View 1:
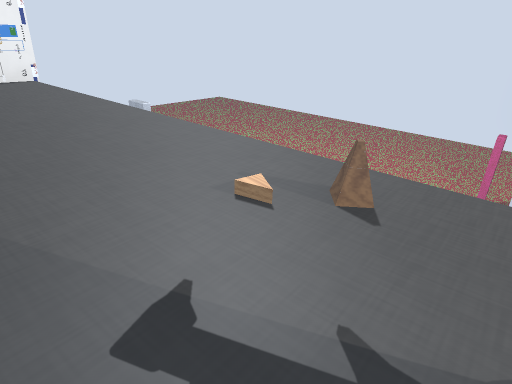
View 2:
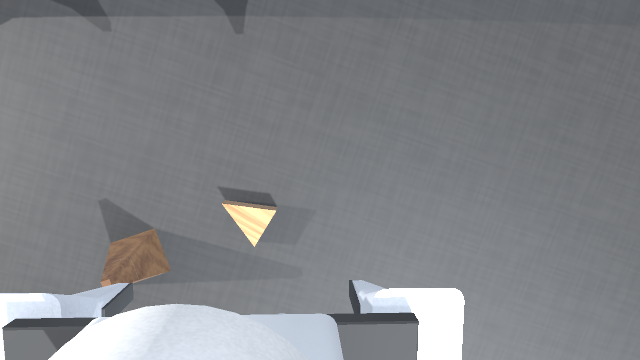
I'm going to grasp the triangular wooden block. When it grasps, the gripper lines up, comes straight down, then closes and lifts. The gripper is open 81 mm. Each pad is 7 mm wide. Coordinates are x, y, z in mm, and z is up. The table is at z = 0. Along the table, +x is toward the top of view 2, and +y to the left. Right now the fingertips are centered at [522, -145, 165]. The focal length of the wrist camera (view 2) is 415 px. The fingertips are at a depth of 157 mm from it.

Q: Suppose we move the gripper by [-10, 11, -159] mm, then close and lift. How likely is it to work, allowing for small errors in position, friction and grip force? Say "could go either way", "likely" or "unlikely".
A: could go either way
